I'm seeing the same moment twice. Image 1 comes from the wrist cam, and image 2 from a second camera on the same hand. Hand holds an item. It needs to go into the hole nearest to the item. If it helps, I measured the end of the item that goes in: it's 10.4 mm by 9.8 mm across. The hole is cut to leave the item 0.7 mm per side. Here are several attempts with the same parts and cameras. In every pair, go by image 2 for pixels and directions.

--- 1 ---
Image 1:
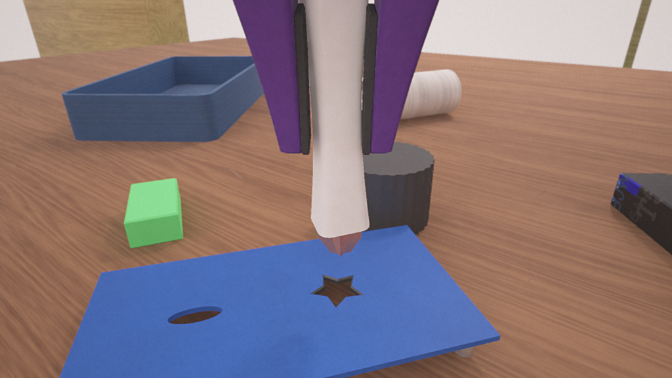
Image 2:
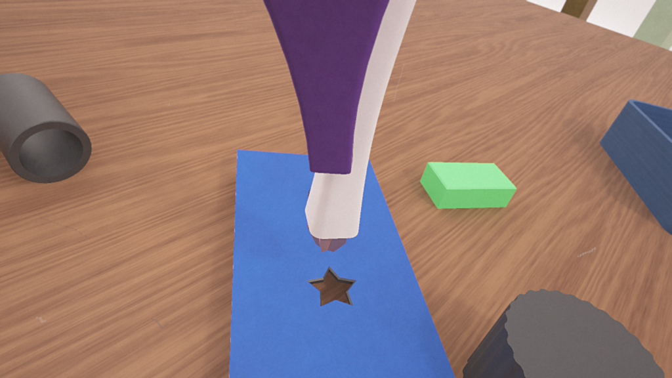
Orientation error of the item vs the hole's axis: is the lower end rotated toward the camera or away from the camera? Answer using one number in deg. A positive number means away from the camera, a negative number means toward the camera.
-1

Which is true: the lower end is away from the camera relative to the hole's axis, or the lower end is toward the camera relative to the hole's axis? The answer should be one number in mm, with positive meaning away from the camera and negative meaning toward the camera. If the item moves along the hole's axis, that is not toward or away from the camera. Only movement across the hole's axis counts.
-1.4

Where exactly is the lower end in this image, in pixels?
(326, 246)

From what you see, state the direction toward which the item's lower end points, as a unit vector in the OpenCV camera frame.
[-0.15, 0.80, 0.58]

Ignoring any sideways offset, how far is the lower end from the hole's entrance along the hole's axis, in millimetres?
15.9 mm

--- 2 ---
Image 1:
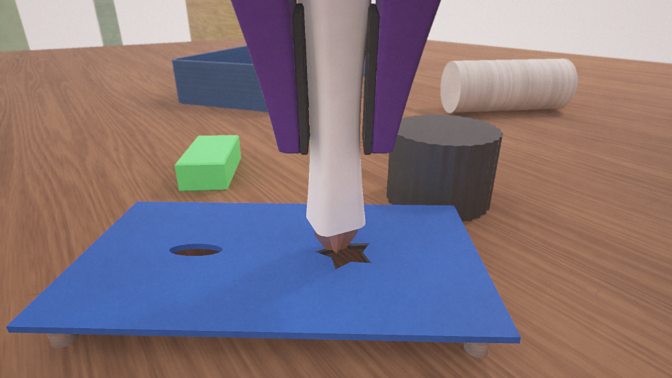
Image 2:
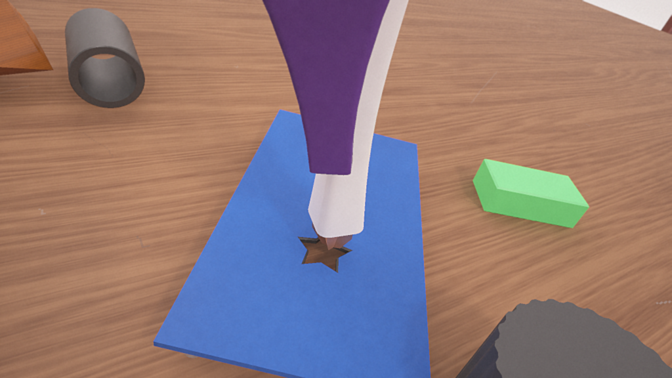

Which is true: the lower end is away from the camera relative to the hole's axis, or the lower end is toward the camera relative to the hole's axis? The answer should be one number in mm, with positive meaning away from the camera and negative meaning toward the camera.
2.6

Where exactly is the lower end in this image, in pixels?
(331, 243)

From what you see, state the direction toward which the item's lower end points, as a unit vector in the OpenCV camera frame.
[-0.11, 0.79, 0.60]

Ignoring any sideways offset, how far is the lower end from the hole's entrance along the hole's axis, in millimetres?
0.4 mm

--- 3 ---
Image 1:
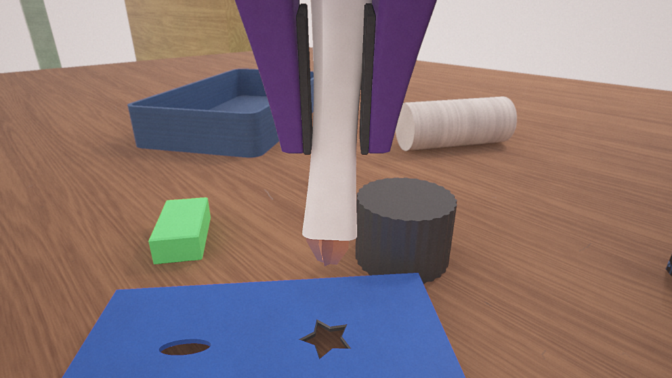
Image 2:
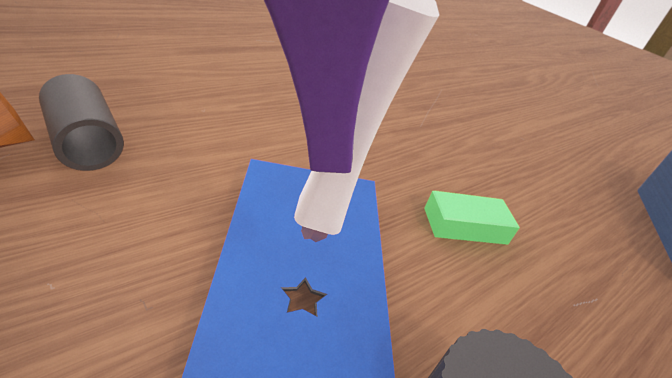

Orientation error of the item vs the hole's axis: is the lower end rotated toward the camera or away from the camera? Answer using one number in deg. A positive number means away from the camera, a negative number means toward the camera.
3

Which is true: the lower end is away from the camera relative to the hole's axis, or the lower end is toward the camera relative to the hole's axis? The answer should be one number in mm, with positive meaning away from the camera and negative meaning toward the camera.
-0.8

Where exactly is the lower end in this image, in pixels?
(311, 234)

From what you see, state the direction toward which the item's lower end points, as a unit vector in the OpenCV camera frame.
[-0.29, 0.71, 0.64]

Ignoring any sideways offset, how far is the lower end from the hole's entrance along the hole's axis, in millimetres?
26.6 mm
